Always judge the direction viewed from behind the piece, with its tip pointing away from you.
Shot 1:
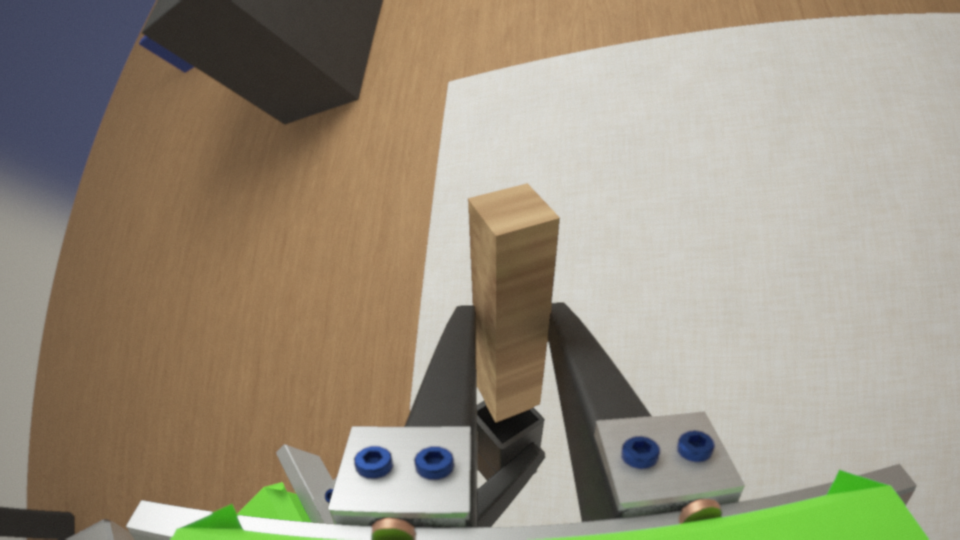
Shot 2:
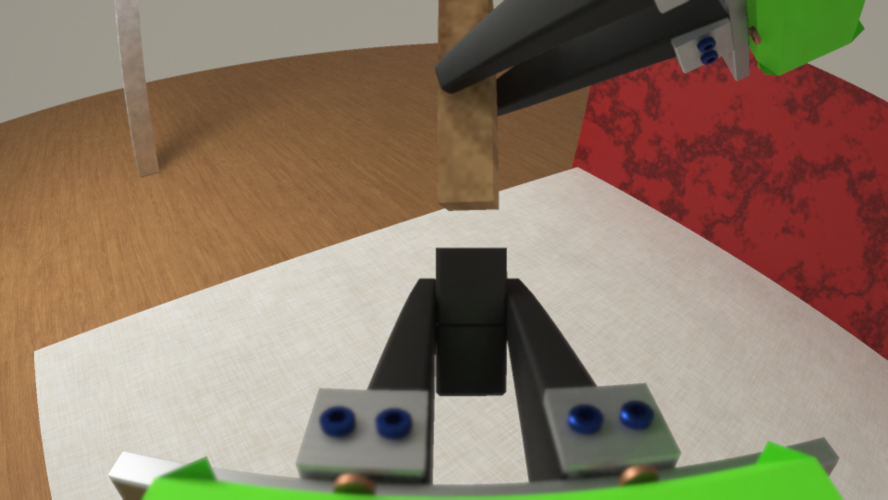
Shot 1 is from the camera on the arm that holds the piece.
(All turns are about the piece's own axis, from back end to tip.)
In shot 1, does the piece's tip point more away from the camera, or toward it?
Away
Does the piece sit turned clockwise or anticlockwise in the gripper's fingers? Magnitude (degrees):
22 degrees anticlockwise
